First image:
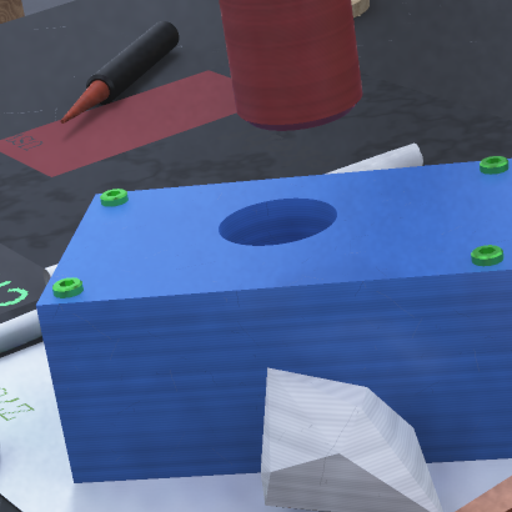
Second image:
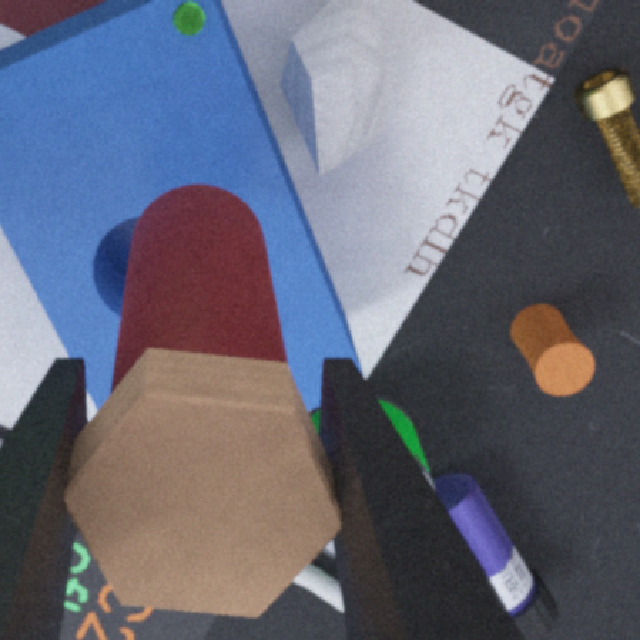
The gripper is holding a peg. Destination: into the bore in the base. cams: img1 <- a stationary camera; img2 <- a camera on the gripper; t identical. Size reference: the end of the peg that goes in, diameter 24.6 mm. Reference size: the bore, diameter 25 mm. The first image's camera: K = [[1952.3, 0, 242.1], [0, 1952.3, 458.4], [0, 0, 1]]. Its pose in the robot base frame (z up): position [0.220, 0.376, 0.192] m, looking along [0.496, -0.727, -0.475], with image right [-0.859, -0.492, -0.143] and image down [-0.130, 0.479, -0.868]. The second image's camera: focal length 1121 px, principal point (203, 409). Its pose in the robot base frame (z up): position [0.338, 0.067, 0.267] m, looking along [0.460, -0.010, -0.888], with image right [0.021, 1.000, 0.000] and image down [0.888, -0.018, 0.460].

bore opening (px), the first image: (277, 221)
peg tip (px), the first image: (300, 111)
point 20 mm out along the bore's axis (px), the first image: (264, 130)
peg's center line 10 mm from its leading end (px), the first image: (293, 61)
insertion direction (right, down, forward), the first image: [0.14, 0.87, 0.48]
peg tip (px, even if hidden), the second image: (198, 246)
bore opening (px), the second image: (150, 271)
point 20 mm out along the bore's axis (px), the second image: (146, 307)
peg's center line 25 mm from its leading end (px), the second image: (199, 296)
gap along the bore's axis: 29 mm
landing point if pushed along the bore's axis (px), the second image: (198, 200)
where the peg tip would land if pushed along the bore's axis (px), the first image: (319, 247)
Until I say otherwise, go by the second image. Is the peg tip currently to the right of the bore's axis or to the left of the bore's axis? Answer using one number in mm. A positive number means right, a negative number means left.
9
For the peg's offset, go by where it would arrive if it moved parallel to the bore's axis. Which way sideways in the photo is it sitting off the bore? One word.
right
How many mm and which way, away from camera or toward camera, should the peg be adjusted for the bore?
16 mm away from the camera.
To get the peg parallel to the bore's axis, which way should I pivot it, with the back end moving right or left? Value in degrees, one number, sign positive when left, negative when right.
1
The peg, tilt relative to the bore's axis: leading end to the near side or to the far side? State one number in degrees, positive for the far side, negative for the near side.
0
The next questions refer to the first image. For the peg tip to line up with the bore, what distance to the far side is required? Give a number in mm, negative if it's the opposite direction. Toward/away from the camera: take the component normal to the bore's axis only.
17
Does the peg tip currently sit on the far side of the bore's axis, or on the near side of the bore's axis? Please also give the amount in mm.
17 mm to the near side
